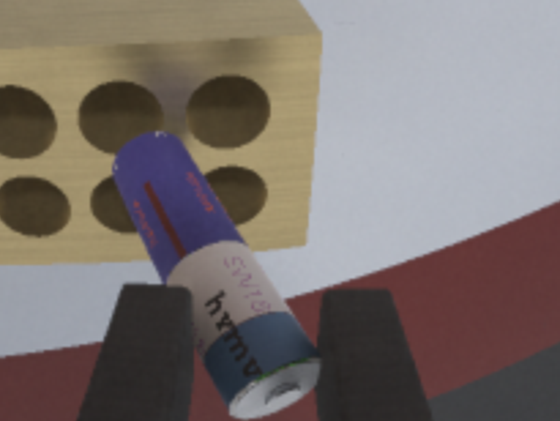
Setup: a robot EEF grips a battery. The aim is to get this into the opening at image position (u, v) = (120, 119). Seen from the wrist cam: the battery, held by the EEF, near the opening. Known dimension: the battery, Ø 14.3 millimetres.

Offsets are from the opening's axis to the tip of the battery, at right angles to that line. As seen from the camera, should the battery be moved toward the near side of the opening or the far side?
near
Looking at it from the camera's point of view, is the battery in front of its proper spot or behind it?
behind
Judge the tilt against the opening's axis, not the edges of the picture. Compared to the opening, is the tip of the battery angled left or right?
Left.
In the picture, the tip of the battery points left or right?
left
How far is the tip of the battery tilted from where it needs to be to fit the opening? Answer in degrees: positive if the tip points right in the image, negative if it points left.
-18°
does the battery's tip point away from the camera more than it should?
no
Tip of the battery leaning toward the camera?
Yes
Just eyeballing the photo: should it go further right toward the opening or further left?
It should go further left.
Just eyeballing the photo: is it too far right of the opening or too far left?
It's too far right.
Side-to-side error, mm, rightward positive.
5 mm
